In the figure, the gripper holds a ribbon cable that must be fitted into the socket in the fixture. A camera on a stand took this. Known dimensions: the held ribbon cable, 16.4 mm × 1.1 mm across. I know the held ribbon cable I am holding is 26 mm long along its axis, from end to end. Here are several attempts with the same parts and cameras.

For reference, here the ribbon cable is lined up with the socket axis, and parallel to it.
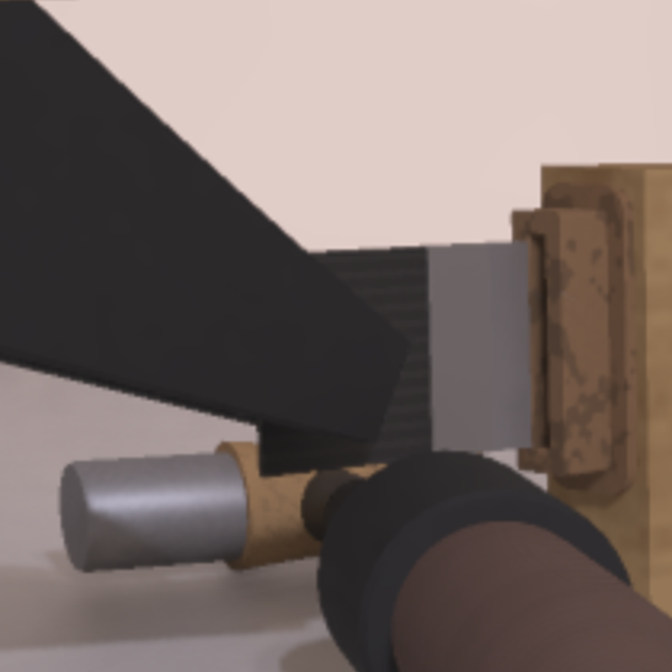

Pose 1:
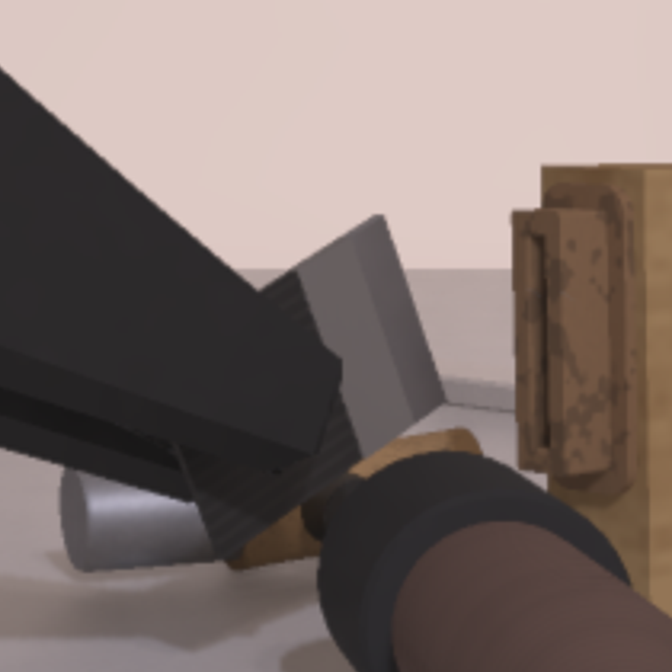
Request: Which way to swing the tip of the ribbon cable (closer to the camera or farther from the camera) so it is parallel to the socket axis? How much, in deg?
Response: Closer, 3°
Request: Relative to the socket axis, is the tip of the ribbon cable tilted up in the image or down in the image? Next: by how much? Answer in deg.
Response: Up, 23°
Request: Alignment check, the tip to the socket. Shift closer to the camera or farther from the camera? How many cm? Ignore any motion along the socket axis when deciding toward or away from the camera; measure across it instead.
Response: Closer, 0.7 cm
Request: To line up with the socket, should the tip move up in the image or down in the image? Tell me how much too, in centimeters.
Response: Down, 0.3 cm

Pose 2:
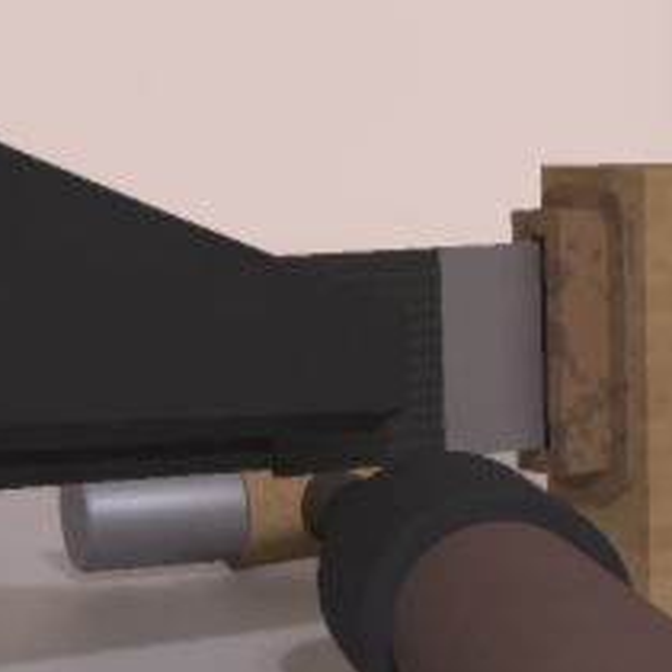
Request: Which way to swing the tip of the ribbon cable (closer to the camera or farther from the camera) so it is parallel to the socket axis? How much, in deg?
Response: 0°
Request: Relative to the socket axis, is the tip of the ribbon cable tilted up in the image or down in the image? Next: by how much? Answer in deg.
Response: 0°
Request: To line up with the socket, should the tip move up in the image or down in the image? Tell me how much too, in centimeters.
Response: 0.0 cm
